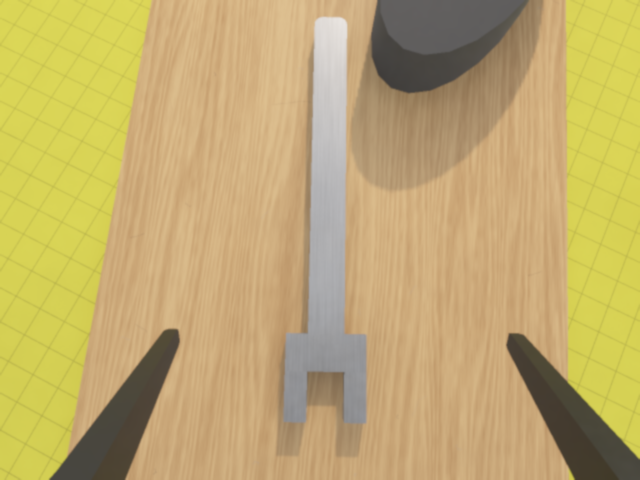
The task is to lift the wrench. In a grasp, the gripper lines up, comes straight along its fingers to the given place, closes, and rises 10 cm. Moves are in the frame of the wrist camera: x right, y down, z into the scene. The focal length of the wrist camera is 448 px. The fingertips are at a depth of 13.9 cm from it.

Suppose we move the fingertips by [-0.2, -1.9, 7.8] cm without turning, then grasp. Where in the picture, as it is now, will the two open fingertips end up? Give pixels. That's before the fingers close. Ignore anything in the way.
[225, 262] and [436, 265]

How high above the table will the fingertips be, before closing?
1.5 cm

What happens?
The fingers miss it, and close on air.

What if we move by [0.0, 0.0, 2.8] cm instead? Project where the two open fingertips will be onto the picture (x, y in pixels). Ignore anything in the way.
[202, 319] and [476, 322]

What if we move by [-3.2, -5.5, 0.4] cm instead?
[82, 160] and [401, 165]
